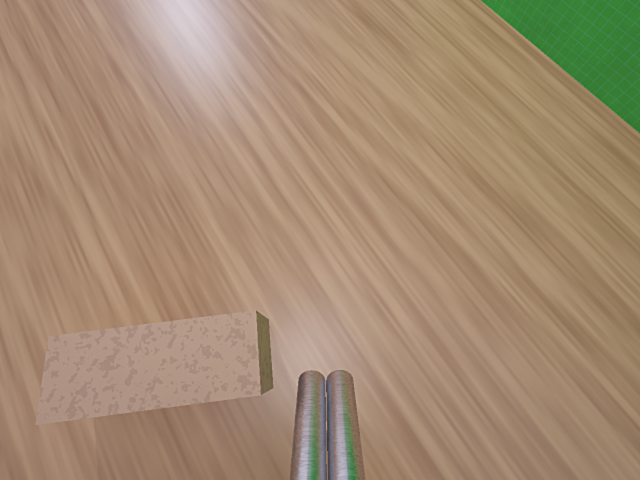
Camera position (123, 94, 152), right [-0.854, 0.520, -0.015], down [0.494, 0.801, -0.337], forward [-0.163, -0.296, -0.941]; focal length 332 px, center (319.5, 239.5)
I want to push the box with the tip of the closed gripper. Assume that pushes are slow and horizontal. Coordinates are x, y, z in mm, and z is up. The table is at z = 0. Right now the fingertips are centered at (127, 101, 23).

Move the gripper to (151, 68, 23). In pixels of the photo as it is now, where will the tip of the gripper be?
(225, 337)

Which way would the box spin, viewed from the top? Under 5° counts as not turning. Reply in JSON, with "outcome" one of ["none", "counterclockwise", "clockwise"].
{"outcome": "counterclockwise"}

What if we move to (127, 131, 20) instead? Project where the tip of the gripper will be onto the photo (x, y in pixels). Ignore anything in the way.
(372, 464)
